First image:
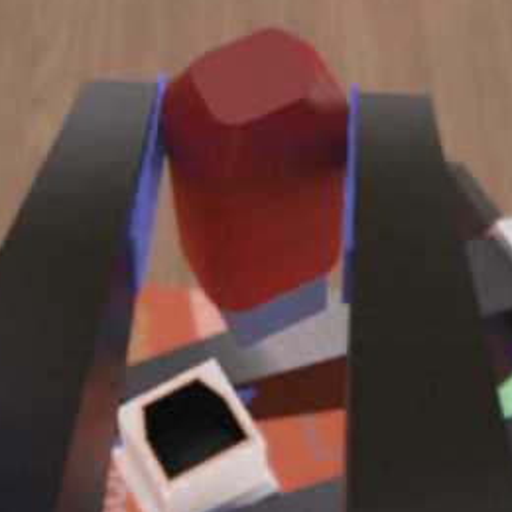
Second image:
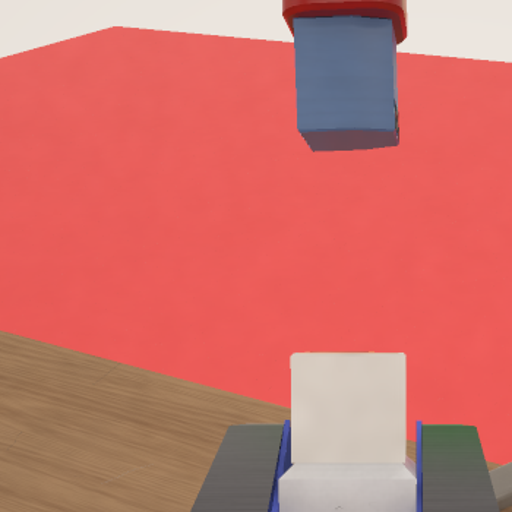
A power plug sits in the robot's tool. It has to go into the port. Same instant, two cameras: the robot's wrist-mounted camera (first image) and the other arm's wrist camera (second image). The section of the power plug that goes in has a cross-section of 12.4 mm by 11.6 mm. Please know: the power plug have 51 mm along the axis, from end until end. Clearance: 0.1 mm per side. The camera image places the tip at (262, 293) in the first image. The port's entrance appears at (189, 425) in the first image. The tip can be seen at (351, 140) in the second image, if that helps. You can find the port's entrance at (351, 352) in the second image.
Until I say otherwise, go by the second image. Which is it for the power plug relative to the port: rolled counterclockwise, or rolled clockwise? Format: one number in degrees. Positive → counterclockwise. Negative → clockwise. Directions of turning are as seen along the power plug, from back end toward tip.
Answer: -3

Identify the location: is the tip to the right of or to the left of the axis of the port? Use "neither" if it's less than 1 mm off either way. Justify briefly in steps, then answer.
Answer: Tip at (351, 140), port at (351, 352)
Gap along the axis ≈ 26.5 mm
Pushed straight in, it lands at (351, 353)
Its miss has a component of 0.2 px right
Scale that way ≈ 7.55 px/mm
Offset = 0.2 / 7.55 = 0.0 mm
=> neither

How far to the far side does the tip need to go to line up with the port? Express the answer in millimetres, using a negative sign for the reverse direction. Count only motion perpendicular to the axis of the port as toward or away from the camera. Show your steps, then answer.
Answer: The second image: tip at (351, 140), port at (351, 352)
The first image: tip at (262, 293), port at (189, 425)
Let g be the gap along the axis, d the offset away from the second image's camera, and s the offset to the right in the second image
s ≈ 0.0 mm
In the second image it looks 26.4 mm out along the axis: 1.0 g + 0.01 d = 26.4
In the first image it looks 11.5 mm across the axis (right is positive): -0.91 d - 0.41 s = 11.5
Solving: g = 26.5 mm, d = -12.6 mm
=> +12.6

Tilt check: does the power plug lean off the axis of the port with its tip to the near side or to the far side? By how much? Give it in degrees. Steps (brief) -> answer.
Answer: Tip at (351, 140)
10 mm back along its center line: (348, 59)
If it were straight, that would be at (350, 58)
The difference has a component of 0.5 px to the far side
At about 2.05 px/mm, that's 0.5 / 2.05 = 0.2 mm
Its back end leans asin(0.2 / 10) = 1° that way, so its tip points to the near side
=> 1° to the near side
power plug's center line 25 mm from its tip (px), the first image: (258, 199)
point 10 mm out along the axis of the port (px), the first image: (185, 396)
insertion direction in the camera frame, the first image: [-0.02, 0.55, 0.83]
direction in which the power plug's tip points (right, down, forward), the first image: [-0.01, 0.52, 0.86]
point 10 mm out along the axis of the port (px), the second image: (351, 279)
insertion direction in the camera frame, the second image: [0.00, 1.00, 0.09]
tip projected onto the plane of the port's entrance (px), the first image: (264, 379)
